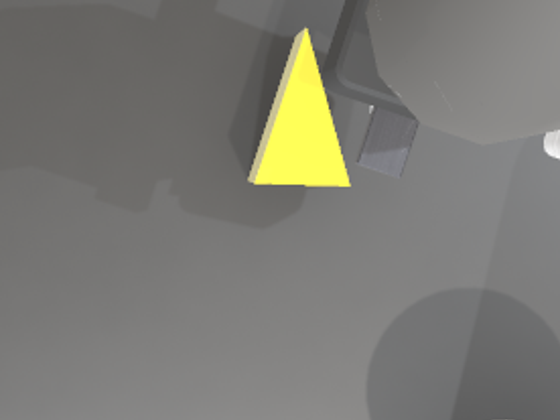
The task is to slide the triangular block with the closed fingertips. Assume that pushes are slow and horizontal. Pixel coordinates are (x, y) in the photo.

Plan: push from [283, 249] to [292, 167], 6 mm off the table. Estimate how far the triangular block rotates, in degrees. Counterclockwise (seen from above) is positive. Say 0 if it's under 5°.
0
